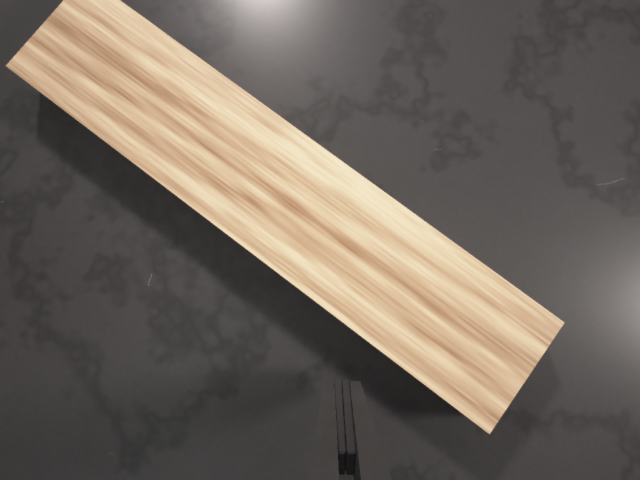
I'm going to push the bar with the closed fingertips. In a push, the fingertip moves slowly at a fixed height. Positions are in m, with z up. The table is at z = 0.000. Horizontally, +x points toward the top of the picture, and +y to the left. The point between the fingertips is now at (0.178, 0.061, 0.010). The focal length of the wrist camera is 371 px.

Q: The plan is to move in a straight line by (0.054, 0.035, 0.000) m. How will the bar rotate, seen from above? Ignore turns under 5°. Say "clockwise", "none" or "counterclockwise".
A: none

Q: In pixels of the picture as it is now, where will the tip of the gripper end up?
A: (240, 227)

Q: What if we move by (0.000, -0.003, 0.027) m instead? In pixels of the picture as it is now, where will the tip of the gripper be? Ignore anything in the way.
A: (358, 419)
